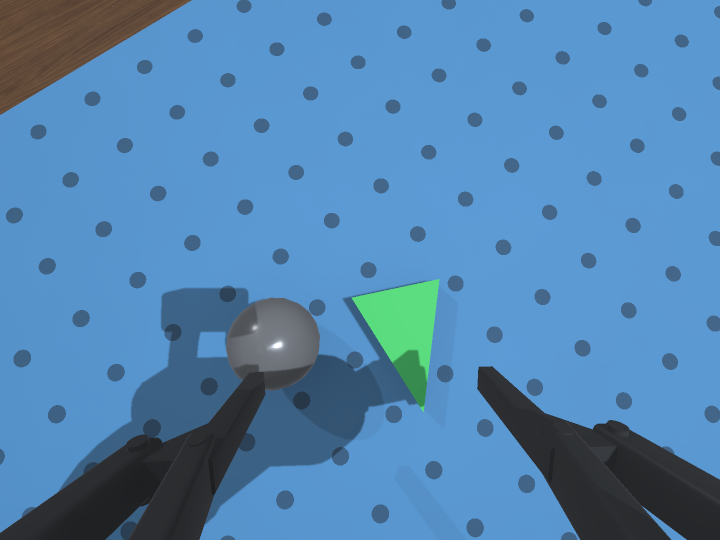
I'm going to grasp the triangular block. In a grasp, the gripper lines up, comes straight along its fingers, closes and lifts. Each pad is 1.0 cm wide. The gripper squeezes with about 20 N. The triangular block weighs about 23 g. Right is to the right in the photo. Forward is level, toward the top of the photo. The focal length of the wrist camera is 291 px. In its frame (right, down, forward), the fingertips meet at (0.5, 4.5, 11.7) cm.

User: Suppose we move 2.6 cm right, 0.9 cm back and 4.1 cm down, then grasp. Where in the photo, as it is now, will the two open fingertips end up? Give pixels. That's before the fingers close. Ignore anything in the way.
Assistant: (334, 378) and (492, 374)

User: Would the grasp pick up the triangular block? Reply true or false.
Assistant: false
